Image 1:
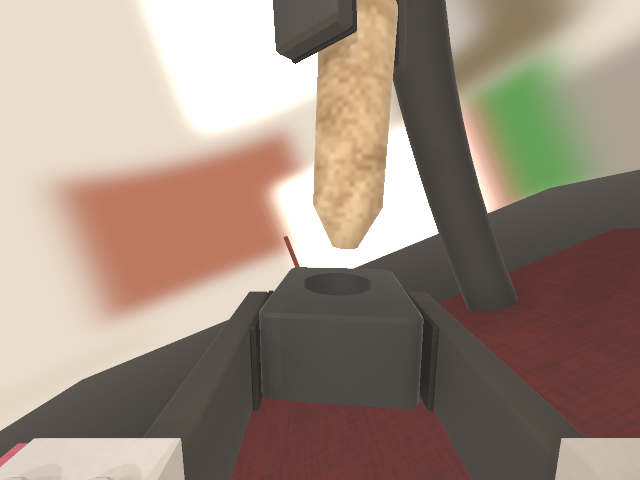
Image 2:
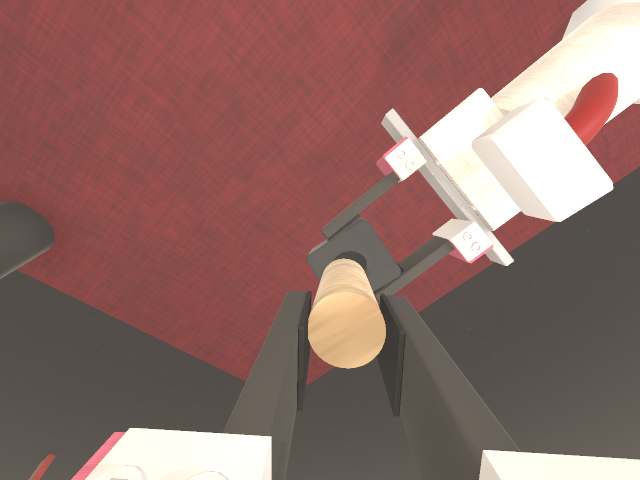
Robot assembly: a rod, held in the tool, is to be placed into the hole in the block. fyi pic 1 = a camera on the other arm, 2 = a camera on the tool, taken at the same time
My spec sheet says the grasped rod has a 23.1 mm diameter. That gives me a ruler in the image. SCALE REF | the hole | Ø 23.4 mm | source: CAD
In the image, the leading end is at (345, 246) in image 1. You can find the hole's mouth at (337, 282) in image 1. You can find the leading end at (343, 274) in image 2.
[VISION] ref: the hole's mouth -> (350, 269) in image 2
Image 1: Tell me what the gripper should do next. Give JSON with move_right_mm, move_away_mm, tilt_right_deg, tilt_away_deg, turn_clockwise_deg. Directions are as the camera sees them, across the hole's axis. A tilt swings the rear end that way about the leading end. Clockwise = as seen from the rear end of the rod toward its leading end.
{"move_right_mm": -2.5, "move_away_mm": -3.0, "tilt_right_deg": -2, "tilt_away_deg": 2, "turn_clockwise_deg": 0}
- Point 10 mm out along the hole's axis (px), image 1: (337, 253)
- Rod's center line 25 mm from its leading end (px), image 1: (349, 171)
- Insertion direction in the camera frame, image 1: [0.00, 0.99, 0.13]
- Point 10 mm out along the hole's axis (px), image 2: (350, 274)
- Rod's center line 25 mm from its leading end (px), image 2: (344, 287)
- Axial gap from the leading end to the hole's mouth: 12.0 mm
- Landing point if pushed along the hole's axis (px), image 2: (343, 269)
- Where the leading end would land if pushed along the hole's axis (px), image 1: (344, 280)
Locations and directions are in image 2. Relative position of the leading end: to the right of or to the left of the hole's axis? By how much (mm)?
3.8 mm left
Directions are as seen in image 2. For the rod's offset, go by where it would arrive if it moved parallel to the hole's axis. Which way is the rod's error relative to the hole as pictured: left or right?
Left
